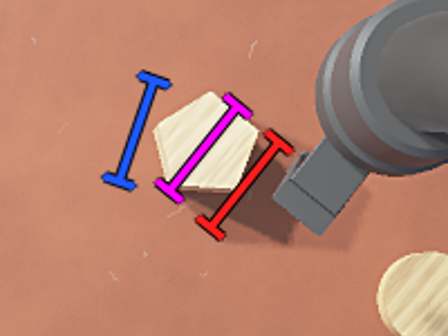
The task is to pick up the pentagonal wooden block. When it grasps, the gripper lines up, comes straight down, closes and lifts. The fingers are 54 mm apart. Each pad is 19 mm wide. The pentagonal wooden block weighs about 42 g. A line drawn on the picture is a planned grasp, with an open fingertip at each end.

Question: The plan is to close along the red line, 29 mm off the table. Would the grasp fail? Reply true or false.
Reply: true
